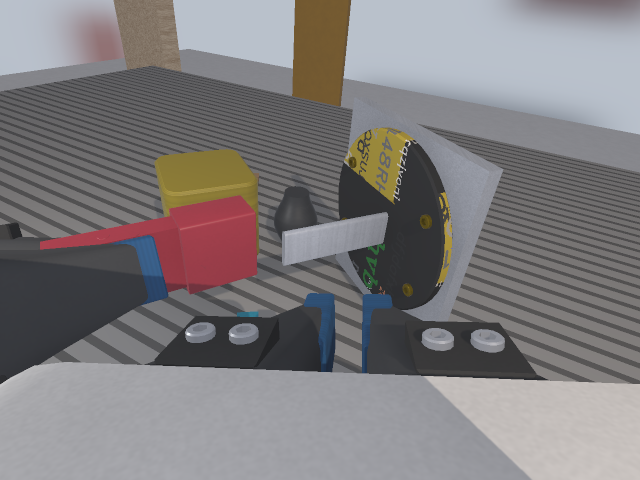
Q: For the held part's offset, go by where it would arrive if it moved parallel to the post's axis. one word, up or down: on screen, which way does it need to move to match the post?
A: down
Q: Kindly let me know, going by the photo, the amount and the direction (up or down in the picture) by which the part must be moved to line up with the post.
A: Down, 7.4 mm
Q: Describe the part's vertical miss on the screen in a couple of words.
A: Too far up
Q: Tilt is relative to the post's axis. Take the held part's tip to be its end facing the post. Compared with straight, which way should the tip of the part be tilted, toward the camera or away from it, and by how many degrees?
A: Toward the camera, 5.1°
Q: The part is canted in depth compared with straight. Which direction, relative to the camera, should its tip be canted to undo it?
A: Toward the camera
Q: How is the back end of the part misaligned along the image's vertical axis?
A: Tilted down
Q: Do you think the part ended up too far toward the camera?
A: Yes
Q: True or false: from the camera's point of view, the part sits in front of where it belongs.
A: True
